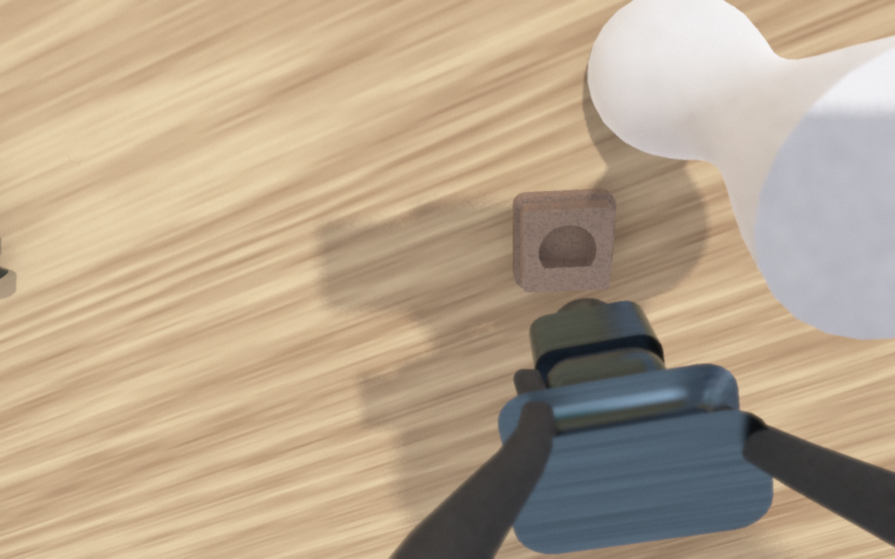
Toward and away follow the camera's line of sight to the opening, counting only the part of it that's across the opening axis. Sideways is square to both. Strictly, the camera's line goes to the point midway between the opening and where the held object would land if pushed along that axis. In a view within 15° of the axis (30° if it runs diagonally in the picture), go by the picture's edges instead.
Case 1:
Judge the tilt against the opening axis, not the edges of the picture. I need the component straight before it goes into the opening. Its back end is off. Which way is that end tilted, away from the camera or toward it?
Toward the camera.

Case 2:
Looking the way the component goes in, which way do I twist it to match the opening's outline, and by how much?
Clockwise, 10°

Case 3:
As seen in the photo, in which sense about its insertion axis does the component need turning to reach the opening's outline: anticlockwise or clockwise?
clockwise

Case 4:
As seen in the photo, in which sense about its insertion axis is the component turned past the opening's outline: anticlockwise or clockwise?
anticlockwise

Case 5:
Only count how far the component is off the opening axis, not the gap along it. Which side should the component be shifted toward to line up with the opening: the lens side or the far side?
the far side

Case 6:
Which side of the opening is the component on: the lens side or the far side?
the lens side

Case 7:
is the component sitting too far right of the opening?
no
